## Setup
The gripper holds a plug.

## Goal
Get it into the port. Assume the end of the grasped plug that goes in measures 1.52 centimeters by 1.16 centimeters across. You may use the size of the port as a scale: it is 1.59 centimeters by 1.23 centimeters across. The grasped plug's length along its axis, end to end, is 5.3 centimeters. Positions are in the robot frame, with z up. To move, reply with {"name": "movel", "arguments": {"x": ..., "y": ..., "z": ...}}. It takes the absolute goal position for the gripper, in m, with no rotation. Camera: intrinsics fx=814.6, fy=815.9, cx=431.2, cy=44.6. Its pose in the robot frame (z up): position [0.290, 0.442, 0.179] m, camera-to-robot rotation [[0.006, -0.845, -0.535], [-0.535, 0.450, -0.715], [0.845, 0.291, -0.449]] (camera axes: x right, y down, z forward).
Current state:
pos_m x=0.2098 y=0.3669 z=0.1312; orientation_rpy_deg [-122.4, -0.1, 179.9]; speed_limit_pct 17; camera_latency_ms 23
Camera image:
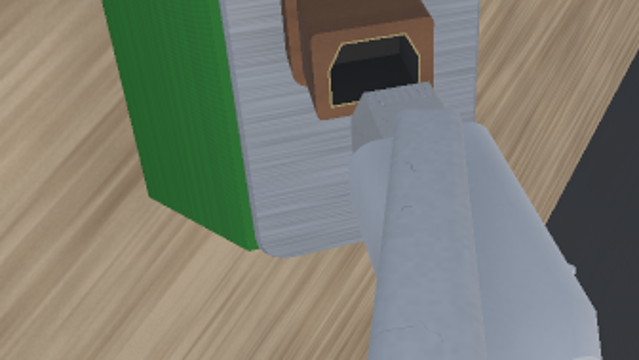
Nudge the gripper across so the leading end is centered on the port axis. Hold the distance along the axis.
{"name": "movel", "arguments": {"x": 0.2098, "y": 0.3669, "z": 0.1312}}
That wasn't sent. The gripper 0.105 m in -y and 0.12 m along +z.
{"name": "movel", "arguments": {"x": 0.2098, "y": 0.2619, "z": 0.2512}}
